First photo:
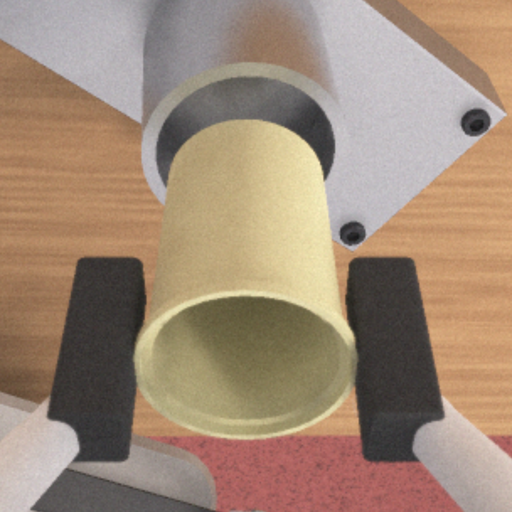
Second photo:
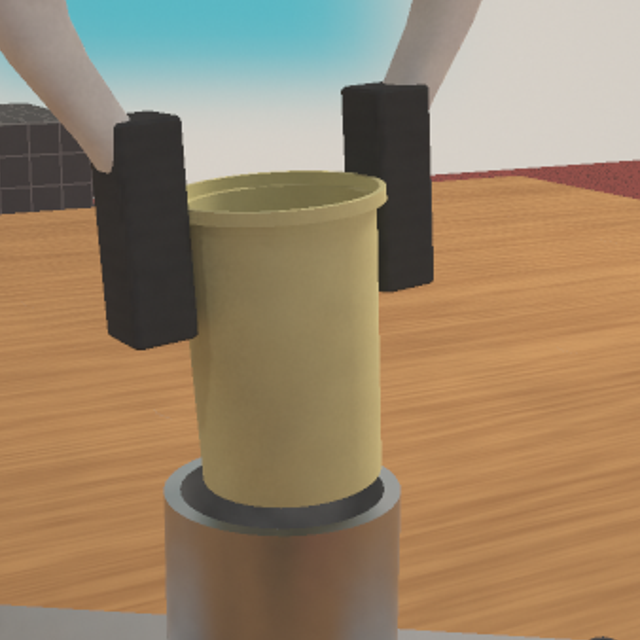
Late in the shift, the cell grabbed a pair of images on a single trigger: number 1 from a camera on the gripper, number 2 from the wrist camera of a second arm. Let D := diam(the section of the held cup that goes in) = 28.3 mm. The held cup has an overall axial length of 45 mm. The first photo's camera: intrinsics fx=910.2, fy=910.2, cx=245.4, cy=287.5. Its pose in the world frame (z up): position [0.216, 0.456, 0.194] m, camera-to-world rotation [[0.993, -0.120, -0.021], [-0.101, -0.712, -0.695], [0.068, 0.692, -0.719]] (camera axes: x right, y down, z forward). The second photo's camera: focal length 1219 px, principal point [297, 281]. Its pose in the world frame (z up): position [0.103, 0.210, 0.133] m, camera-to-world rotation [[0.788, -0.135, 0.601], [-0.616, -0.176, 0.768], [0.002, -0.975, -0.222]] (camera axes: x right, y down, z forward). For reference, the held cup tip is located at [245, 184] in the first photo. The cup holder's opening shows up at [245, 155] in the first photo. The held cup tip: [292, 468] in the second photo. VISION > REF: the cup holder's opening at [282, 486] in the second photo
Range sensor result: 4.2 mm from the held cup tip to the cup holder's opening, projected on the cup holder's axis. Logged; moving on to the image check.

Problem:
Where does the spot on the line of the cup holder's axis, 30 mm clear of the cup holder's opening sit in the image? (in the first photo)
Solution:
[258, 265]
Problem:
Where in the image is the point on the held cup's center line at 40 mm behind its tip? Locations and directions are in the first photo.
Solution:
[245, 346]
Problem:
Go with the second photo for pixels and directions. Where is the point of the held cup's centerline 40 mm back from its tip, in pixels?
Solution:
[277, 222]
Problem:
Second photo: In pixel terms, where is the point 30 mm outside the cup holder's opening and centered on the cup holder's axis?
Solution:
[282, 306]
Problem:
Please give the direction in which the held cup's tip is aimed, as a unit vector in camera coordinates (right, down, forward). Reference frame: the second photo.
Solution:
[0.06, 0.97, 0.26]
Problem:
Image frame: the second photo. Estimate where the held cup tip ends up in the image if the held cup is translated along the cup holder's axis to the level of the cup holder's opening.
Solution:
[292, 493]
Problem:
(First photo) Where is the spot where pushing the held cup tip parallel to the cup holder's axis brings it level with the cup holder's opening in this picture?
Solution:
[244, 171]
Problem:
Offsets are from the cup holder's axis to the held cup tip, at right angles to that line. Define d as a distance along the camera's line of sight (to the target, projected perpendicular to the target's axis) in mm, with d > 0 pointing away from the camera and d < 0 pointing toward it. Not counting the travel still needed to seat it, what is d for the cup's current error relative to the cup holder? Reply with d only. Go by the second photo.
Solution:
-3.2
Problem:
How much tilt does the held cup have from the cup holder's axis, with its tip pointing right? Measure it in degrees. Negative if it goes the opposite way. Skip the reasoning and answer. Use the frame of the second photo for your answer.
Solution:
+3
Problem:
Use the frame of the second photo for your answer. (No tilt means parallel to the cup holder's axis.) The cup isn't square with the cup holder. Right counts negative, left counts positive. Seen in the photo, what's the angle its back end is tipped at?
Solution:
3°
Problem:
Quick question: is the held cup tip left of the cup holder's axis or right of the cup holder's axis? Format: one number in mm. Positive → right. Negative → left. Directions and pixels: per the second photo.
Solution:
+1.6
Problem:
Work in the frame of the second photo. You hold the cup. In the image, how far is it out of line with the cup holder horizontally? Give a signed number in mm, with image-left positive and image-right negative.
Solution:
-1.6 mm
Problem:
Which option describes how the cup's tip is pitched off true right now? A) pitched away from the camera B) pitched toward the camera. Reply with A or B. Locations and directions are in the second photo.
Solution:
A
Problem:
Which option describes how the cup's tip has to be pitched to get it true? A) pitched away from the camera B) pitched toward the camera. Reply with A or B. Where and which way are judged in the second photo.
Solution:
B
